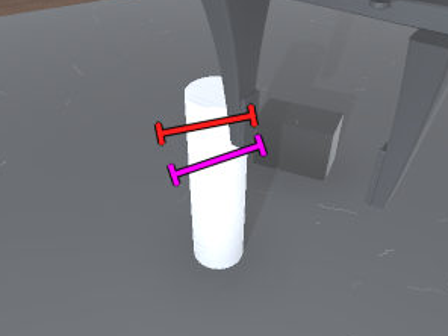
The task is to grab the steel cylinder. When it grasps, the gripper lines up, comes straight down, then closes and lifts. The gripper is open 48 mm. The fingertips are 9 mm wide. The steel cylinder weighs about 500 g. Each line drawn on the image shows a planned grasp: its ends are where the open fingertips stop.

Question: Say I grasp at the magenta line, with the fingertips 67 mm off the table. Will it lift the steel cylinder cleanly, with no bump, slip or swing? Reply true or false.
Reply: true
